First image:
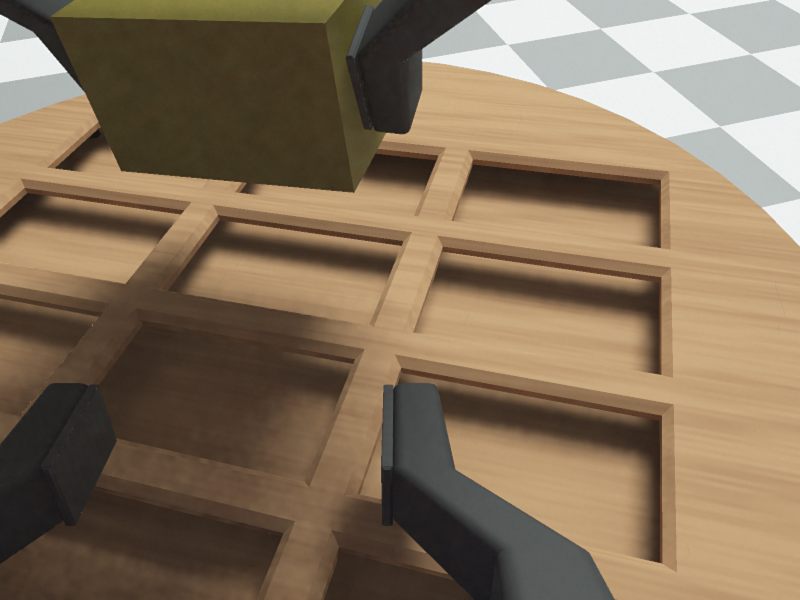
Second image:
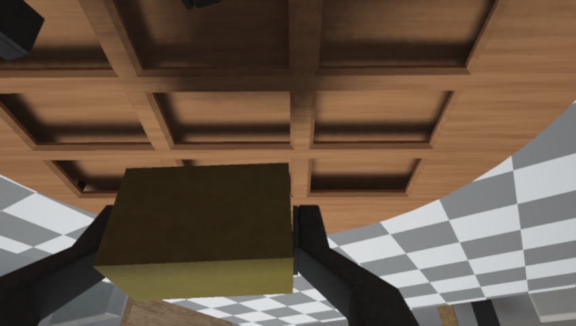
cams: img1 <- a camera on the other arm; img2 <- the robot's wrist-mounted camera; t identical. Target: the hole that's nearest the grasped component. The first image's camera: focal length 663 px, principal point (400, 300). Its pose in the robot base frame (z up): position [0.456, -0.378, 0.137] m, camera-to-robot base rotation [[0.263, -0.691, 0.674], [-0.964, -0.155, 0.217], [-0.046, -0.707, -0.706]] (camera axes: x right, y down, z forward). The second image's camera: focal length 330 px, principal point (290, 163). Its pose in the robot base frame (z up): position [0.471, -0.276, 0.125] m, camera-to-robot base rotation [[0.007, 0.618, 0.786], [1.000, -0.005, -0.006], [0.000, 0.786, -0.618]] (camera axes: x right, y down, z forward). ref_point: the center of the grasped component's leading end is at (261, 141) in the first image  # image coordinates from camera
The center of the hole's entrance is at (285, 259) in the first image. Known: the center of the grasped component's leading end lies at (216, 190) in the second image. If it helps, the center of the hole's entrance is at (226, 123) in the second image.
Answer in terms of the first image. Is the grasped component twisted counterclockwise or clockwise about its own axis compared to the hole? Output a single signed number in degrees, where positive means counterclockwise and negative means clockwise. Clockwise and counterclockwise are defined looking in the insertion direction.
0
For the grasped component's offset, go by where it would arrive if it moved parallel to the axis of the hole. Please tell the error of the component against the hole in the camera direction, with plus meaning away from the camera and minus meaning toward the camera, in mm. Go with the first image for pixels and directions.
+1.2 mm
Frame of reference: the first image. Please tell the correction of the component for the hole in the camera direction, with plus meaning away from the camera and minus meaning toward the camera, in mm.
-1.2 mm
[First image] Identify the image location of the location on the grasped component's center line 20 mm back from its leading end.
(239, 61)
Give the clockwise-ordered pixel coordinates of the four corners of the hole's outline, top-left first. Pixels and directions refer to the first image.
(216, 209), (403, 235), (368, 319), (160, 284)
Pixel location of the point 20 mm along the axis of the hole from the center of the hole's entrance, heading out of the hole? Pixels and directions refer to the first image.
(271, 200)
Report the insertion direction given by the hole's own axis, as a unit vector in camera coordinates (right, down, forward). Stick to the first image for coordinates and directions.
[0.05, 0.71, 0.71]
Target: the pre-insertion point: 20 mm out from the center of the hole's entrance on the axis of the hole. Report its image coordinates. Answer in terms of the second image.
(220, 157)
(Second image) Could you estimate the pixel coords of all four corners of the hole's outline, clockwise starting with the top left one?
(150, 95), (289, 94), (290, 147), (173, 147)
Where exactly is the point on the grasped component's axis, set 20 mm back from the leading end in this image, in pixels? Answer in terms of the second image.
(210, 237)
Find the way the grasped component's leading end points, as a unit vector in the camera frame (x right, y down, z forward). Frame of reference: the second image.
[-0.04, -0.78, 0.63]
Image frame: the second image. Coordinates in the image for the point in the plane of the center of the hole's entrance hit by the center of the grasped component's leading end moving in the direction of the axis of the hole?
(226, 125)
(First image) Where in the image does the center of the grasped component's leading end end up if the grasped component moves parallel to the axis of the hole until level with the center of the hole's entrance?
(287, 256)
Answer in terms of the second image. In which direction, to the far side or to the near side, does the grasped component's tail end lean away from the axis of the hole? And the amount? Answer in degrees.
Near side, 1°
